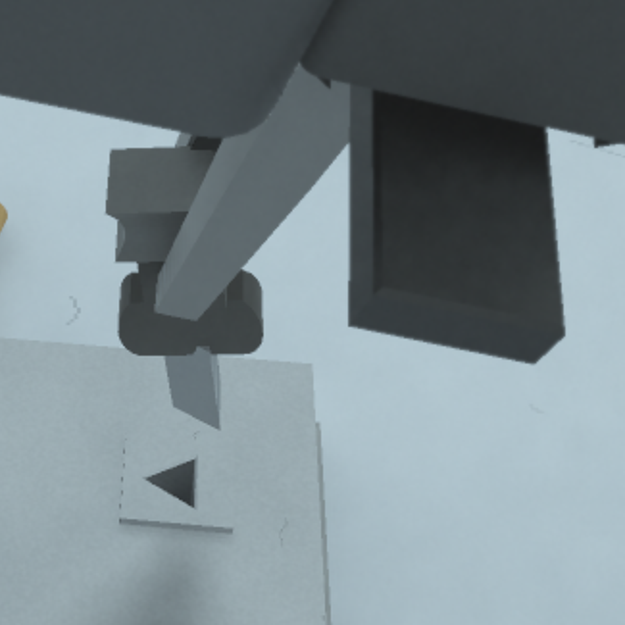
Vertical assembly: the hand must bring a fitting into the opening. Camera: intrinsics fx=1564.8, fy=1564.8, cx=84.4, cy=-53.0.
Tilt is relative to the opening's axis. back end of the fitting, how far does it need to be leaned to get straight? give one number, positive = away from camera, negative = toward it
+7°

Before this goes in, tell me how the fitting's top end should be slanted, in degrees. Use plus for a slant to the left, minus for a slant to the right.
-9°

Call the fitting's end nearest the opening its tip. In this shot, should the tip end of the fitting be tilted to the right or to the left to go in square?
It should be tilted to the left.

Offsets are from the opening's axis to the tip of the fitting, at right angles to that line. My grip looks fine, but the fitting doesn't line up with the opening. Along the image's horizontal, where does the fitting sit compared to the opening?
To the right of it.

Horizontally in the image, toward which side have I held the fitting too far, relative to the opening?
The right.
